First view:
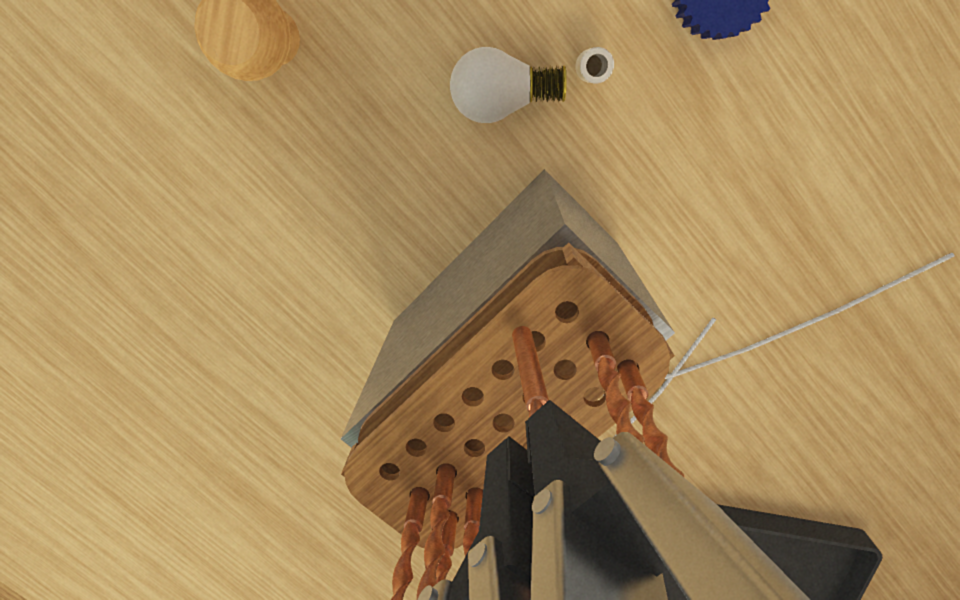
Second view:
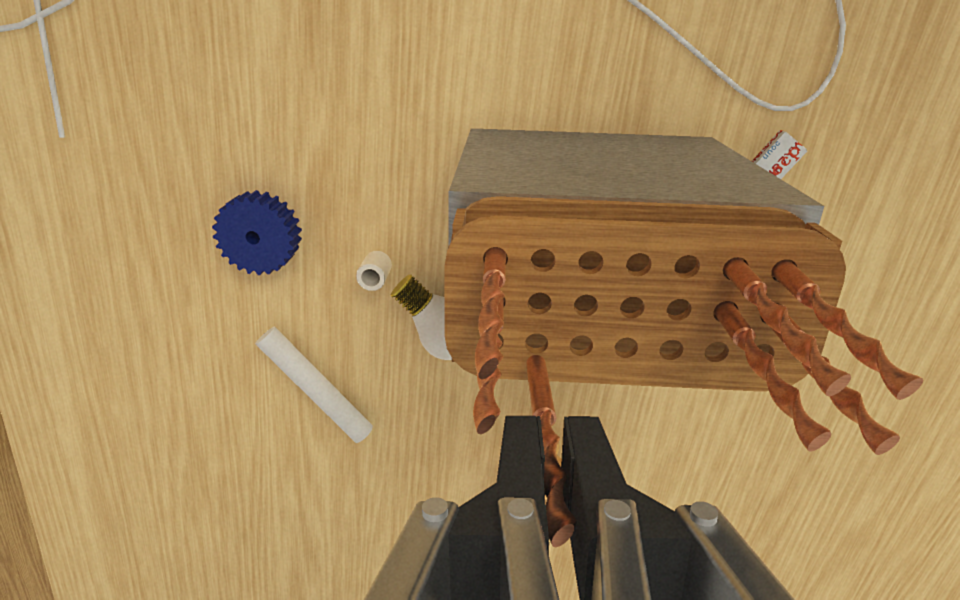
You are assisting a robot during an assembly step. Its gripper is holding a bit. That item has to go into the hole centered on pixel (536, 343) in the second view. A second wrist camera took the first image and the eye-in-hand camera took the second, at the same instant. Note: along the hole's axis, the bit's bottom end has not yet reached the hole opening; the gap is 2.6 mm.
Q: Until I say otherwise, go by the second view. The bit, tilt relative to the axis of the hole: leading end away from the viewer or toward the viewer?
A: Away

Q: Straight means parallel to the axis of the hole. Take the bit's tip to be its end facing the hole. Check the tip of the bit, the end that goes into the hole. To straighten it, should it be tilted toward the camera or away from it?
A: Toward the camera

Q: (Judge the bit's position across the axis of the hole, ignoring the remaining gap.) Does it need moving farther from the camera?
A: No.

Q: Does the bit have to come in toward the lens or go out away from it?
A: in

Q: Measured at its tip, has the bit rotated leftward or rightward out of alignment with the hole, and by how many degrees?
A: Leftward, 2°

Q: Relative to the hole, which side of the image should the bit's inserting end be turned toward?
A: Right
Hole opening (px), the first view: (534, 341)
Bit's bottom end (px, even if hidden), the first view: (521, 333)
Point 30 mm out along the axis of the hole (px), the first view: (538, 387)
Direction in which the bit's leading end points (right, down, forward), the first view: [-0.05, -0.46, 0.89]
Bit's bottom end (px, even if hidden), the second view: (535, 363)
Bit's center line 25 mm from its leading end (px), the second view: (541, 397)
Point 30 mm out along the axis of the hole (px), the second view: (540, 397)
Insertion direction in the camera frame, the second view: [0.05, -0.43, 0.90]
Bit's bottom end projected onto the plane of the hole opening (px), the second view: (535, 358)
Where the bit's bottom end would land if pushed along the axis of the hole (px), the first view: (521, 330)

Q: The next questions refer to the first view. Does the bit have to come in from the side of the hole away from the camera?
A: No

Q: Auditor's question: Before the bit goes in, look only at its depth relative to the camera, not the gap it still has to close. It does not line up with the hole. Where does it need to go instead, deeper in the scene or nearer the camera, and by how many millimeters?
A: Deeper in the scene, 4.3 mm

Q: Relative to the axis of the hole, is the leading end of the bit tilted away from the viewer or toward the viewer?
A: Toward

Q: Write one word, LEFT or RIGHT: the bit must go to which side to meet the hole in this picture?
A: RIGHT
